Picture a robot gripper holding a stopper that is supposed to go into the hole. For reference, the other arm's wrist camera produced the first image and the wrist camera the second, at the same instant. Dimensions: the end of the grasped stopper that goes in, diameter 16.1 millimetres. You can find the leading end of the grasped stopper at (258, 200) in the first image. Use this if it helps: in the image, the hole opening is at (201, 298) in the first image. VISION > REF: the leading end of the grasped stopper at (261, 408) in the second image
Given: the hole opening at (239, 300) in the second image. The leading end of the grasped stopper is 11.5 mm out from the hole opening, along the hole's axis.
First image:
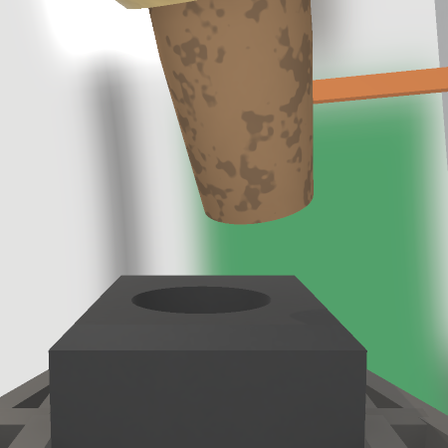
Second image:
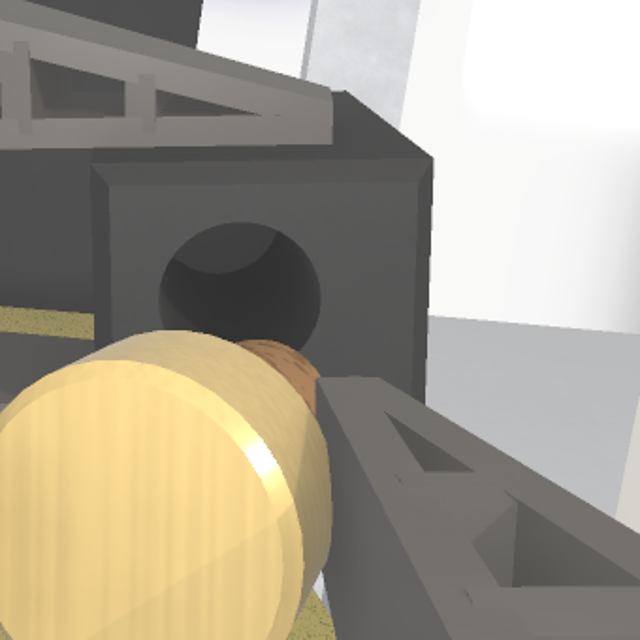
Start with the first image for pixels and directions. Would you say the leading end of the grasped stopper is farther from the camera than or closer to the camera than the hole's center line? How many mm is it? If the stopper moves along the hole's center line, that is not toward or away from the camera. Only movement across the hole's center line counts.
1 mm farther

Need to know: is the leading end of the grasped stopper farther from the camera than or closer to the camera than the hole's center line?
farther

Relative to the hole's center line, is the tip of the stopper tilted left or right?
right

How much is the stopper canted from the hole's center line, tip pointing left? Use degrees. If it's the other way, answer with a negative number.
-9

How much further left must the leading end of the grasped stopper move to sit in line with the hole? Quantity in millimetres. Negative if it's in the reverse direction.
+7

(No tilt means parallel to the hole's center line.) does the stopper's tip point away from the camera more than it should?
yes

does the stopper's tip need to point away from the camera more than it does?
no
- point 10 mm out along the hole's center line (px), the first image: (201, 213)
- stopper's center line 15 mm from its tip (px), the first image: (239, 71)
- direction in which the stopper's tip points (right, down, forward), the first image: [0.17, 0.89, 0.43]
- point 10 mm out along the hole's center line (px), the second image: (248, 335)
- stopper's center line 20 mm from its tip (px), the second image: (198, 468)
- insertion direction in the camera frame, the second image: [0.02, -0.20, 0.98]
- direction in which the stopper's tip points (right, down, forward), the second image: [0.36, -0.02, 0.93]
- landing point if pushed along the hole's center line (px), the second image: (250, 362)
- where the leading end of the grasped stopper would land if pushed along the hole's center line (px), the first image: (257, 296)

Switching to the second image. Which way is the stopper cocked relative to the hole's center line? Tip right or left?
right

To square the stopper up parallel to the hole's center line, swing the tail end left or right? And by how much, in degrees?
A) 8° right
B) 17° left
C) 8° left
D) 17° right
D
